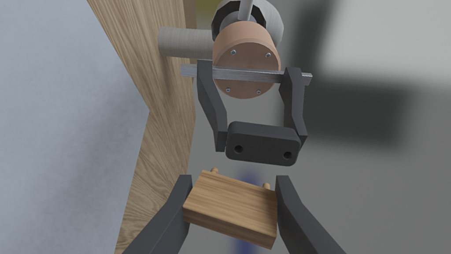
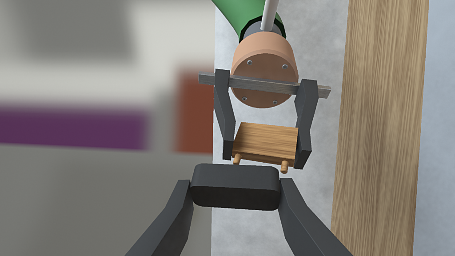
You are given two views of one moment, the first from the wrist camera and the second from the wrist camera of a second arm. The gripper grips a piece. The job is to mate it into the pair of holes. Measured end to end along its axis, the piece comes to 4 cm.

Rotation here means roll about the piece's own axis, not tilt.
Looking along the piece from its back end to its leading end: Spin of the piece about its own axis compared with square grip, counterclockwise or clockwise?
clockwise
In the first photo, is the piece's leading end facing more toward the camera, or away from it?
away
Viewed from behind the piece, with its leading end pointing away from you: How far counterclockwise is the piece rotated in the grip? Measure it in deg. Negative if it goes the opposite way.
-12
